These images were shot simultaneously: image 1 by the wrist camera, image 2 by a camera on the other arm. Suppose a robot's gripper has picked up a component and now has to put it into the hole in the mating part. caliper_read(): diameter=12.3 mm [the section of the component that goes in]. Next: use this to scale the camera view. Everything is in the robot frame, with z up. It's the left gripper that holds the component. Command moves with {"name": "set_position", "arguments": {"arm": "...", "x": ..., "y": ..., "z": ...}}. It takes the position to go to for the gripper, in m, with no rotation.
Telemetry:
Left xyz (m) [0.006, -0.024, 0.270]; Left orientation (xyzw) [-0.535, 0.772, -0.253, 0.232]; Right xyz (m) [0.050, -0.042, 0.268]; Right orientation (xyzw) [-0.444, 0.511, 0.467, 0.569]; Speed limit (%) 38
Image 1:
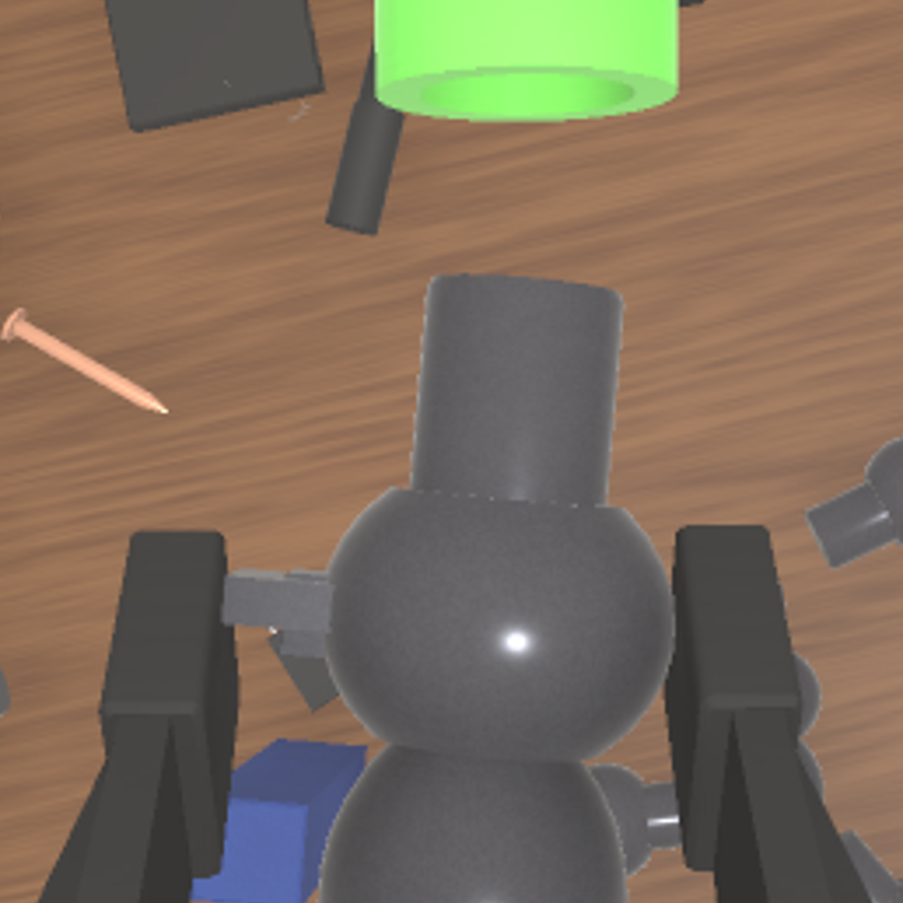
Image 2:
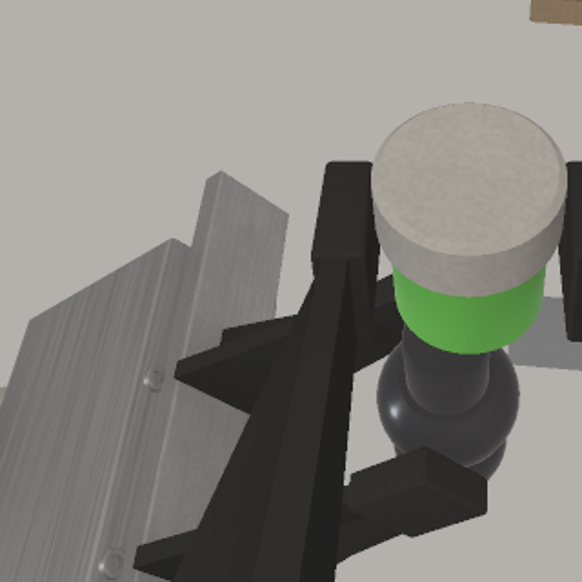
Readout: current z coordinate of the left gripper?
0.270 m

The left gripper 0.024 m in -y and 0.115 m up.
{"name": "set_position", "arguments": {"arm": "left", "x": 0.006, "y": -0.048, "z": 0.385}}
